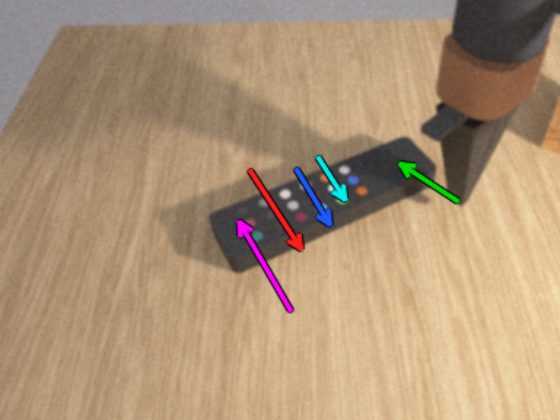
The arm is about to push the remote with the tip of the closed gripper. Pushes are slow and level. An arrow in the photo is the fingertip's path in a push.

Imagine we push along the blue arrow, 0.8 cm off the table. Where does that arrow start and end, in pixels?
From (296, 169) to (329, 224)

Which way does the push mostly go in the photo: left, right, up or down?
down

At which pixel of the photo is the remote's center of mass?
(328, 198)

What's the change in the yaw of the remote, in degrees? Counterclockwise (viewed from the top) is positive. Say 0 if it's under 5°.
30
